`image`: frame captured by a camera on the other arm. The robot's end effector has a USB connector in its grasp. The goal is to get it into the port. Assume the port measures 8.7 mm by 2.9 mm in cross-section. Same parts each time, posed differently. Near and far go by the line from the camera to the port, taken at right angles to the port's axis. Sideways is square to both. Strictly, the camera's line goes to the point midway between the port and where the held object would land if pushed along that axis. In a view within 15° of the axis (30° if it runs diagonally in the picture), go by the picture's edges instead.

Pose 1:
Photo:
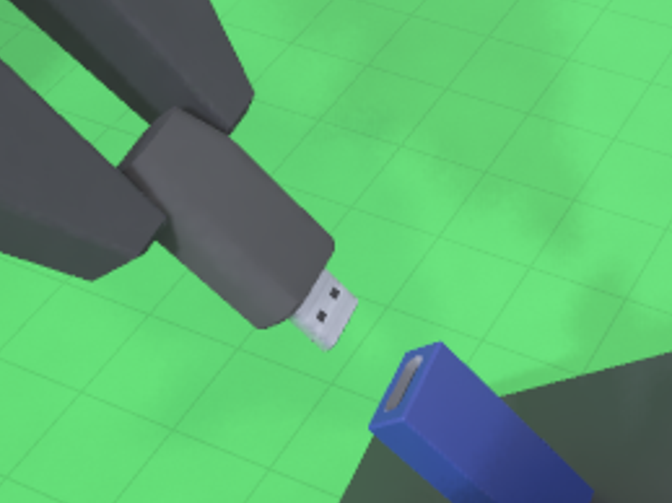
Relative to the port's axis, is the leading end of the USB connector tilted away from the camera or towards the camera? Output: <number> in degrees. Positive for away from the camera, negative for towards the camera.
0
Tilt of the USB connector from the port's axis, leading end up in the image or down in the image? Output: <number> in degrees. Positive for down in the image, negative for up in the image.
0
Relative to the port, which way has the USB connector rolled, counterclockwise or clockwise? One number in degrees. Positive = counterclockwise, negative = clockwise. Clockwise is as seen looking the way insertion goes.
0

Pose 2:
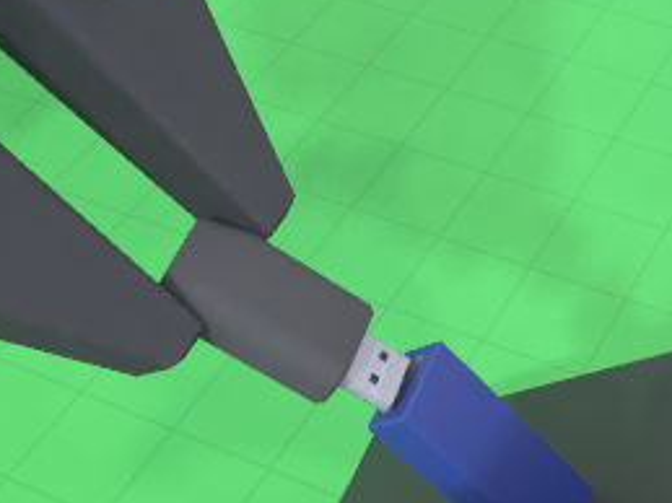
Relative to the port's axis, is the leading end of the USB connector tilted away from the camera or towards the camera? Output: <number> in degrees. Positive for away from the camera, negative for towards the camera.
-12
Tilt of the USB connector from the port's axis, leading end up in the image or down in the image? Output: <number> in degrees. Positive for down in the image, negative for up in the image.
-12
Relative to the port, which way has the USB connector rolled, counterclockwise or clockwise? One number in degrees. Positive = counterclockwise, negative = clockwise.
5

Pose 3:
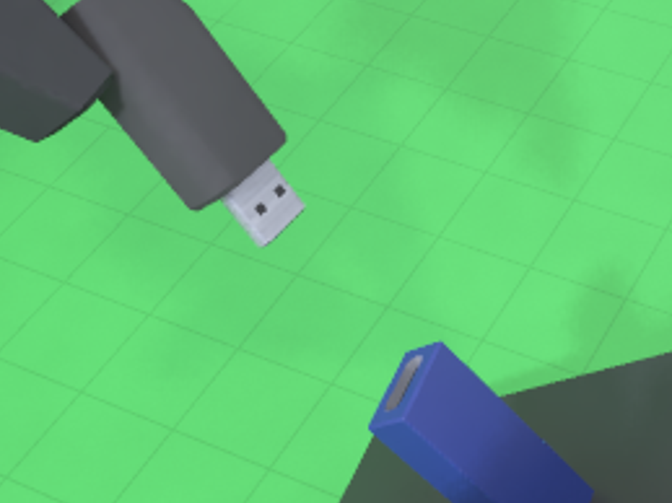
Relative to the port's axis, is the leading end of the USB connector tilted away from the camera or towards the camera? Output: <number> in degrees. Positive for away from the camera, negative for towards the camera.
-6
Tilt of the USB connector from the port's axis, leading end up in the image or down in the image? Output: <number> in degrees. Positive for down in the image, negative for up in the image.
8
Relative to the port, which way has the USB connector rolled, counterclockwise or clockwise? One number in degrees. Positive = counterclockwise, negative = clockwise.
0

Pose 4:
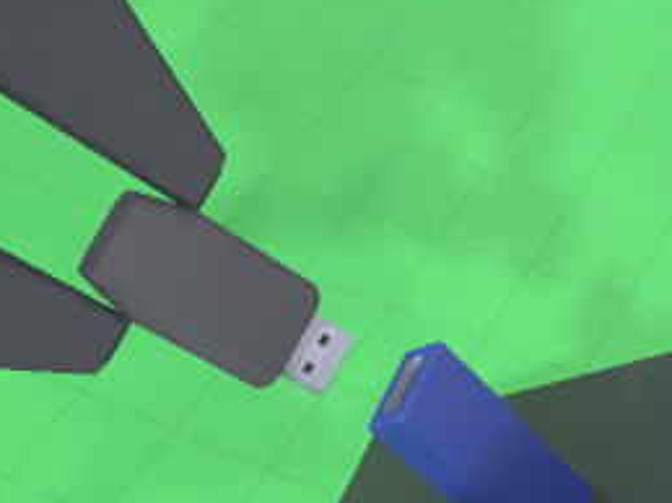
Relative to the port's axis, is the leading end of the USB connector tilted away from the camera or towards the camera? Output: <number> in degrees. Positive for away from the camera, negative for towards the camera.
5
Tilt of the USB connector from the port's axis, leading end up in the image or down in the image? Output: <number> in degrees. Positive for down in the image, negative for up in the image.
-11
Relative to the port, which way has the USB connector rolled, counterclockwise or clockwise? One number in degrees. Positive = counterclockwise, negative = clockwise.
-26

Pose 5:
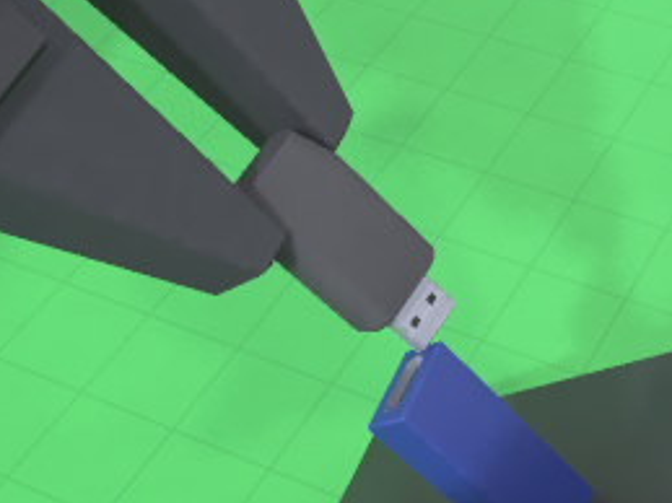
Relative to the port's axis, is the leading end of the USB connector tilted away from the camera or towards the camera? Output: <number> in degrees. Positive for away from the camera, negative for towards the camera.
1
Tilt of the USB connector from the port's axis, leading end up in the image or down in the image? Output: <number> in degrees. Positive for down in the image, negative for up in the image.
-2
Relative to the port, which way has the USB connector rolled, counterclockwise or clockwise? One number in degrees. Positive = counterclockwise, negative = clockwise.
-19

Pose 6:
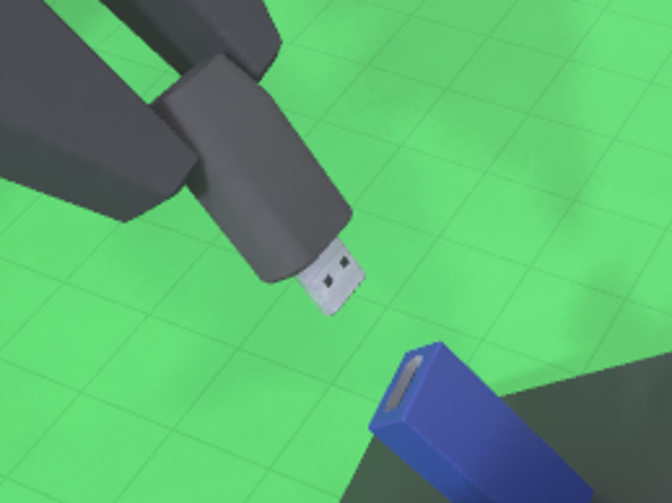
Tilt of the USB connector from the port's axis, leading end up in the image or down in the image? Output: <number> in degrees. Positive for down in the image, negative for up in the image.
9
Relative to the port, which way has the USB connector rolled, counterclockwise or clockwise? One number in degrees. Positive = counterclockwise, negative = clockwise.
0

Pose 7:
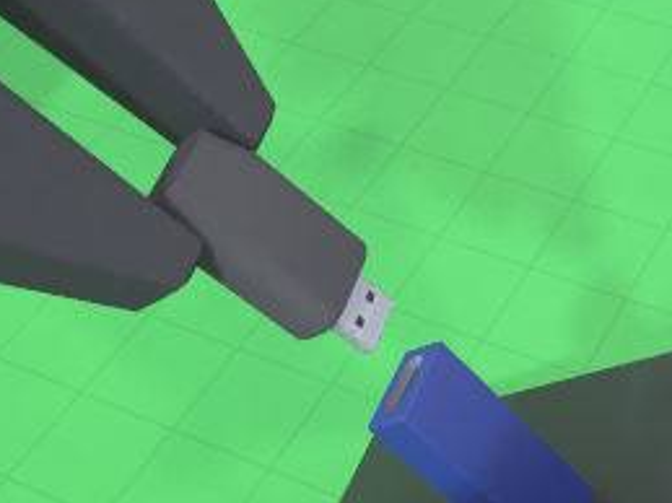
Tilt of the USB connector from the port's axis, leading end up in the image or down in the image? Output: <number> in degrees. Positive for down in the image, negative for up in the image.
-5
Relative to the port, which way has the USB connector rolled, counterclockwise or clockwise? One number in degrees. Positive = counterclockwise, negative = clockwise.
-1

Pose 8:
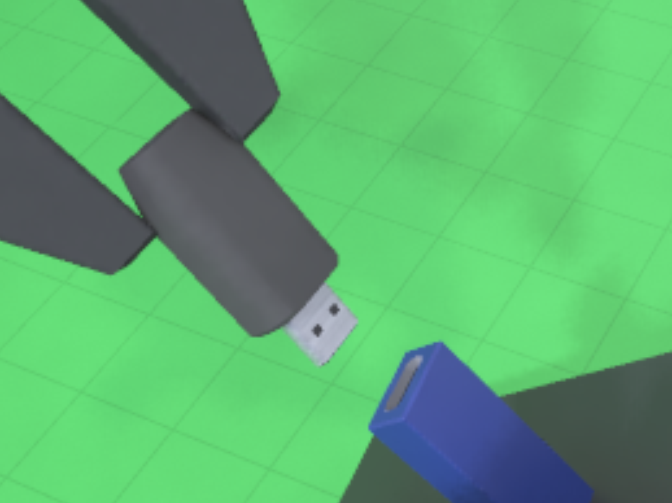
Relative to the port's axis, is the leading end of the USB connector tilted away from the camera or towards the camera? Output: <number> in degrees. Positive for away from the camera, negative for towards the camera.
-5
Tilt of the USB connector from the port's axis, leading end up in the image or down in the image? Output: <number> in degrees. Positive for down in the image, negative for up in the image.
6
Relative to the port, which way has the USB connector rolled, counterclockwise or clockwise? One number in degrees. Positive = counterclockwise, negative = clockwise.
-1
